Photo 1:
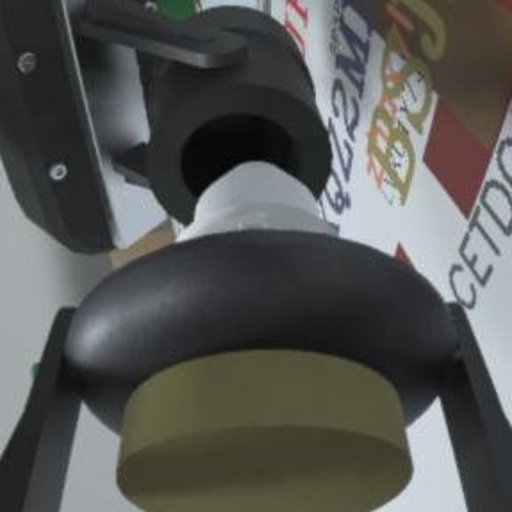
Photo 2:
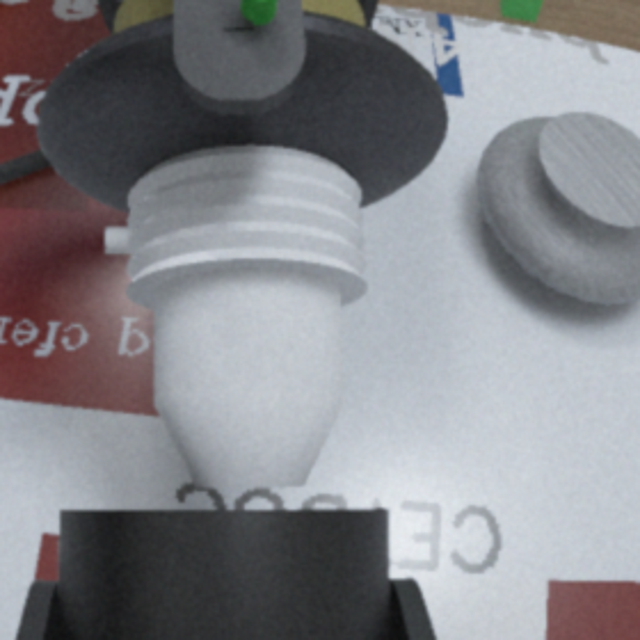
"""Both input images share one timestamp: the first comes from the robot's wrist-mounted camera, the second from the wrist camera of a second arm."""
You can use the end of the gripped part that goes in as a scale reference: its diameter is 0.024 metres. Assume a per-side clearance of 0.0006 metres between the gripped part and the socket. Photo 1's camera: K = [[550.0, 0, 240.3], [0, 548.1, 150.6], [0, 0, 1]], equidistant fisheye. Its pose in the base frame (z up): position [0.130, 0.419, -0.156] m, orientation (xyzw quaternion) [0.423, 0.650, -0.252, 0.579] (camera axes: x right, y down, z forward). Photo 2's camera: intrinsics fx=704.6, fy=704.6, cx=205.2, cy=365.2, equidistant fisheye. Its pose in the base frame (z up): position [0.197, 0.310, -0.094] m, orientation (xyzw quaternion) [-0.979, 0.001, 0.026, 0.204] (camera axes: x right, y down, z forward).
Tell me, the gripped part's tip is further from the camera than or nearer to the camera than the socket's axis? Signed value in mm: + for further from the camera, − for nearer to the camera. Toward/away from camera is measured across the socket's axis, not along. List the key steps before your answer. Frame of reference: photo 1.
Photo 1: tip at (255, 188), socket at (240, 168)
Photo 2: tip at (250, 486), socket at (224, 512)
Let g be the gap along the axis, d the offset away from photo 1's camera, and s the offset to the right in photo 1
s ≈ 2.6 mm
In photo 1 it looks 4.6 mm out along the axis: 0.57 g + 0.82 d - 0.02 s = 4.6
In photo 2 it looks 3.2 mm out along the axis: 1.0 g - 0.01 s = 3.2
Solving: g = 3.2 mm, d = 3.4 mm
Answer: 3.4
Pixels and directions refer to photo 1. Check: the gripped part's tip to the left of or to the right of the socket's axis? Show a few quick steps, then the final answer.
Tip at (255, 188), socket at (240, 168)
Gap along the axis ≈ 3.2 mm
Pushed straight in, it lands at (254, 179)
Its miss has a component of 12.5 px to the right
Scale that way ≈ 4.74 px/mm
Offset = 12.5 / 4.74 = 2.6 mm
Answer: Right
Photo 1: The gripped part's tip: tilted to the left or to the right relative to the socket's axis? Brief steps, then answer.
Tip at (255, 188)
50 mm back along its center line: (262, 397)
If it were straight, that would be at (287, 396)
The difference has a component of 25.1 px to the left
At about 7.11 px/mm, that's 25.1 / 7.11 = 3.5 mm
Its rear end leans asin(3.5 / 50) = 4° that way, so its tip points to the right
Answer: Right
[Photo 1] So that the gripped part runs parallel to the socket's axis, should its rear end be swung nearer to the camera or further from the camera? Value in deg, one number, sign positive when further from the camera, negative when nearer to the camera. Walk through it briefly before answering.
If it were straight, the gripped part would be seen about 37° from end-on
It's seen about 36° from end-on
Its rear end leans 37 - 36 = 1° nearer to the camera, so its tip points further from the camera
Answer: 1
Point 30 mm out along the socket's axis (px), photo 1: (252, 269)
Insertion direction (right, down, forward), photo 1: [-0.07, -0.54, 0.84]
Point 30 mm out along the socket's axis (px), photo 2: (223, 275)
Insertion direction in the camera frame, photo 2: [0.00, 0.98, -0.22]
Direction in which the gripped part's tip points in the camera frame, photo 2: [0.01, 0.99, -0.15]
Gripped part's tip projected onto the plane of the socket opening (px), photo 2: (250, 512)
